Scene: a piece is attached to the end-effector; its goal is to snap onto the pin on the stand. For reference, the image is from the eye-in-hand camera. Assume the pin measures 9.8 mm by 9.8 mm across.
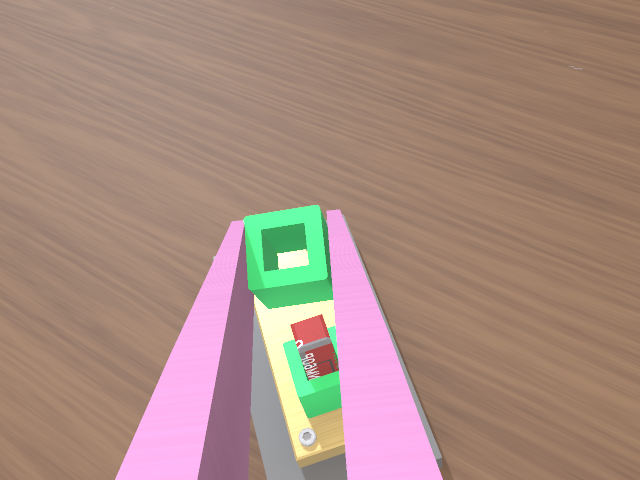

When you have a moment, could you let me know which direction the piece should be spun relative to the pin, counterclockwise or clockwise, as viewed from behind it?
Counterclockwise

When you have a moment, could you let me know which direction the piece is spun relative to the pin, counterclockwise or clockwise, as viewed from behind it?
Clockwise

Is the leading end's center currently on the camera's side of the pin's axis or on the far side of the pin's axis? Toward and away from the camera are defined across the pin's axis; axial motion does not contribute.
far side

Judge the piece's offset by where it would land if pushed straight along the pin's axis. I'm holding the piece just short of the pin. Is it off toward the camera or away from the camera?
It's off away from the camera.

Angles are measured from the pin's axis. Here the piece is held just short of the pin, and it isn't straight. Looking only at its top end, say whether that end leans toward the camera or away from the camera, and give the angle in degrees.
Toward the camera, 13.6°

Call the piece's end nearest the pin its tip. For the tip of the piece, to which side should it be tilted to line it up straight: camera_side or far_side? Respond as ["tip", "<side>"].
["tip", "camera_side"]

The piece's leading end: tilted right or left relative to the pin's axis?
right
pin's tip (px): (310,331)
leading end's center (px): (299,269)
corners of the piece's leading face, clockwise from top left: (261,241), (330,230), (338,299), (266,309)
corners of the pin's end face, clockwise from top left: (293,324), (319,316), (327,339), (300,347)
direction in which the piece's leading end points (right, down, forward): [0.16, 0.34, 0.93]
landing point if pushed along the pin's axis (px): (311,309)
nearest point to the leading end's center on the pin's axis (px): (297,293)
